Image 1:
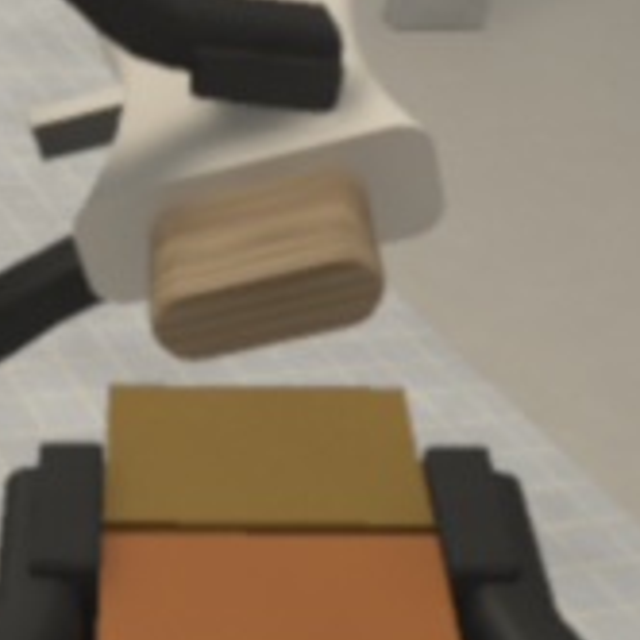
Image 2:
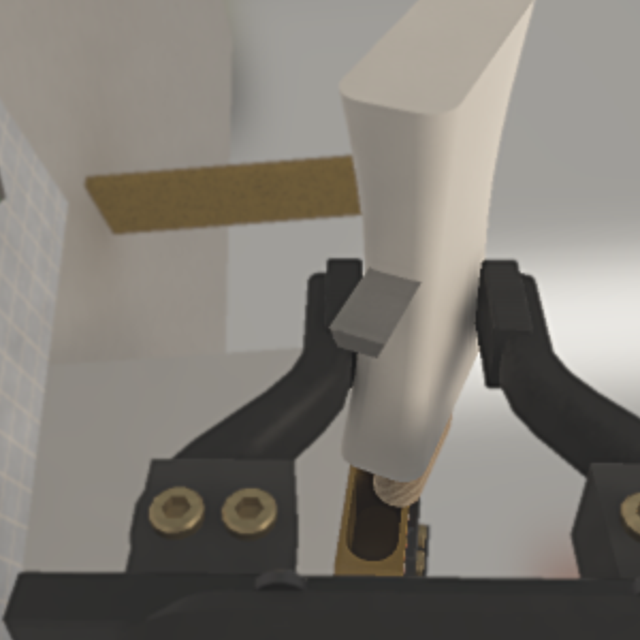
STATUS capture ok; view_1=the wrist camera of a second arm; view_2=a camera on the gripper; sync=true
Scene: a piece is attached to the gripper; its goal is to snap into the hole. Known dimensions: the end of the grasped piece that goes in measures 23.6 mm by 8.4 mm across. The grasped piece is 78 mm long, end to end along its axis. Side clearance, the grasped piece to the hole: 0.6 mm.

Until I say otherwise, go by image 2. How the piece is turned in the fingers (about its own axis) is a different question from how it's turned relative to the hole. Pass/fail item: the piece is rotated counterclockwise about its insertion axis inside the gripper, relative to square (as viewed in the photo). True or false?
False
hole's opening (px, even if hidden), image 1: (252, 436)
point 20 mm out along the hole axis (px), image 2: (379, 430)
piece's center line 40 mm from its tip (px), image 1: (247, 125)
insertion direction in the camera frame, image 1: [-0.01, 0.64, -0.77]
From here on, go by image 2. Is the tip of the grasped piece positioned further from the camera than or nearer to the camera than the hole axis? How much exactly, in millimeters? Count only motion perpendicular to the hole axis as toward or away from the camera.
further, 1.5 mm
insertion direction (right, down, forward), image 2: [0.00, 0.78, 0.63]
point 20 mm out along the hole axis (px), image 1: (242, 319)
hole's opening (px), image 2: (376, 502)
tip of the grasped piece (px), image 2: (413, 456)
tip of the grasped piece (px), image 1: (267, 312)
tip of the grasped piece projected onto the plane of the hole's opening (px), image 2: (410, 498)
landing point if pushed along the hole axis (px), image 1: (274, 384)
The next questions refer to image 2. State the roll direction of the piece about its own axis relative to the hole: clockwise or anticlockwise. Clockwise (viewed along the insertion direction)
clockwise
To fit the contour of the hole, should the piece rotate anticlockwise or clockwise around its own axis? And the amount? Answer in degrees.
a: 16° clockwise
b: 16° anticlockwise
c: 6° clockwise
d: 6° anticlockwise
b
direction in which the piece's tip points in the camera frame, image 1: [-0.01, 0.64, -0.77]
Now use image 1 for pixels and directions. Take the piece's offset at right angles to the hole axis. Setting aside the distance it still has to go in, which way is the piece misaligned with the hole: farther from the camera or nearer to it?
Nearer
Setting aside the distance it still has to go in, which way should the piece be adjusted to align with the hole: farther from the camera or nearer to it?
Farther
